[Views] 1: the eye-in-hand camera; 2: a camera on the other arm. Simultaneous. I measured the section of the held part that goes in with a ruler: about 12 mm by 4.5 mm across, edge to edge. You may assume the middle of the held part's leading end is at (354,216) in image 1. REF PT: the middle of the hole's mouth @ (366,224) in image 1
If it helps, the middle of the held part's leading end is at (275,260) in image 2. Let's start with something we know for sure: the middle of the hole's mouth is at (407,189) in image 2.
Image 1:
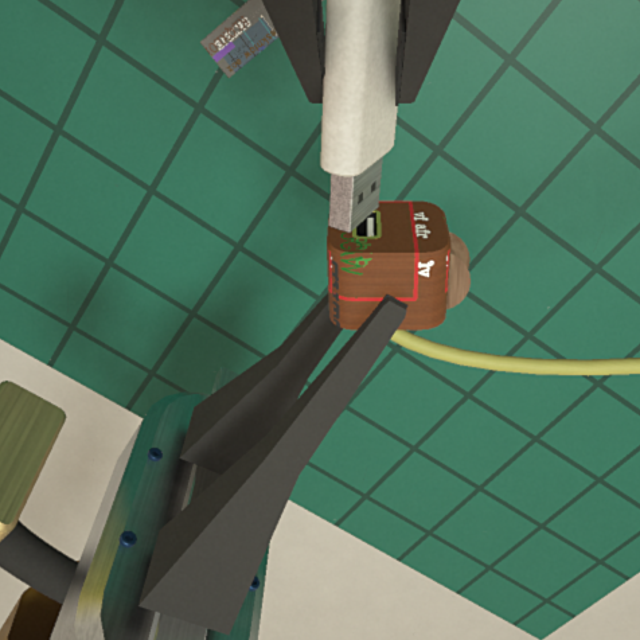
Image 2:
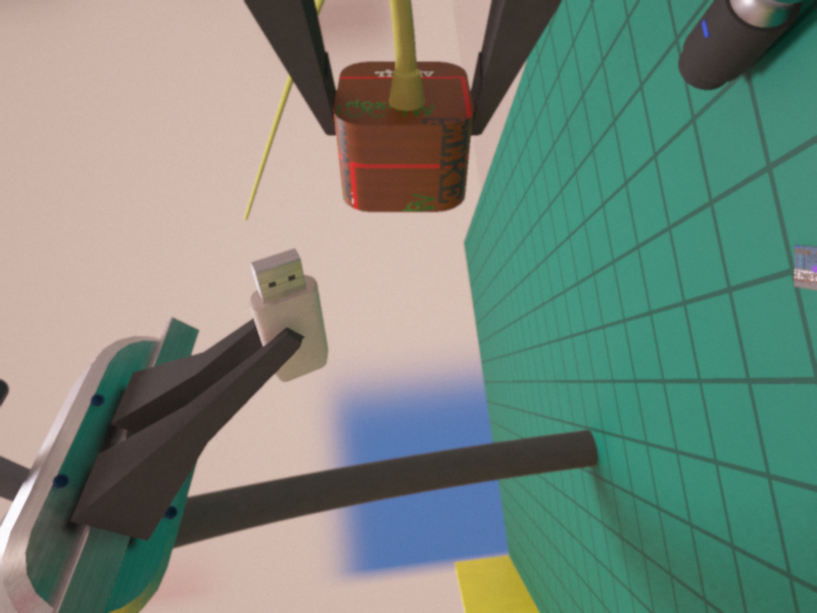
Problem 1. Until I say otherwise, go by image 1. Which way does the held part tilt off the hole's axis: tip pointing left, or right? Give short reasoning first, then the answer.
Tip at (354,216)
30 mm back along its center line: (365,53)
If it were straight, that would be at (351,51)
The difference has a component of 13.7 px right
At about 6.15 px/mm, that's 13.7 / 6.15 = 2.2 mm
Its back end leans asin(2.2 / 30) = 4° that way, so its tip points left
Final answer: left
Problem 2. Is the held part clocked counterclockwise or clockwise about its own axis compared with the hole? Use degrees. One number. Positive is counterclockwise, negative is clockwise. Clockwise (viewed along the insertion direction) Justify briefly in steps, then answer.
Across its tip, its midline runs from (343,213) to (364,220)
Matched to the hole, that would run from (342,216) to (366,217)
So it's rolled about 27° clockwise
Final answer: -27
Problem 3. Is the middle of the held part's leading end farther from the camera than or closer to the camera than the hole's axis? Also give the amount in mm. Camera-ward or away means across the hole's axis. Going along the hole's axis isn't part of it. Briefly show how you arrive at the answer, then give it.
Image 1: tip at (354,216), hole at (366,224)
Image 2: tip at (275,260), hole at (407,189)
Let g be the gap along the axis, d the offset away from image 1's camera, and s the offset to the right in image 1
s ≈ -2.6 mm
In image 1 it looks 1.3 mm out along the axis: 0.88 g + 0.47 d = 1.3
In image 2 it looks -33.3 mm across the axis (right is positive): 1.0 d = -33.3
Solving: g = 19.3 mm, d = -33.3 mm
Final answer: 33.3 mm closer
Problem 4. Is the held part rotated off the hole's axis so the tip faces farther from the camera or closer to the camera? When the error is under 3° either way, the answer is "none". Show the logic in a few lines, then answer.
If it were straight, the held part would be seen about 63° from end-on
It's seen about 62° from end-on
Its back end leans 63 - 62 = 1° closer to the camera, so its tip points farther from the camera
Final answer: none
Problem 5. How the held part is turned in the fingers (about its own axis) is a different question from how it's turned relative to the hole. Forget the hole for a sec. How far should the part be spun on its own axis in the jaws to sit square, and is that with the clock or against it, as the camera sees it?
27 degrees against the clock
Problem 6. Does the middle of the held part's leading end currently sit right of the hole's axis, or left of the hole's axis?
left
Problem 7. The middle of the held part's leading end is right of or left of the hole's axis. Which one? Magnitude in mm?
2.6 mm left
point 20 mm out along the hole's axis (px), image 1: (366,144)
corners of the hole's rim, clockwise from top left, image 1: (356,212), (376,212), (377,236), (356,236)
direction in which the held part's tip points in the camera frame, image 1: [-0.08, 0.81, 0.59]
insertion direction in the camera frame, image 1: [0.00, 0.82, 0.58]
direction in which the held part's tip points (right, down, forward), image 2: [0.02, -0.62, -0.78]
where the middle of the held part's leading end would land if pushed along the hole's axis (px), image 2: (260,196)
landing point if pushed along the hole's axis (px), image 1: (355,301)
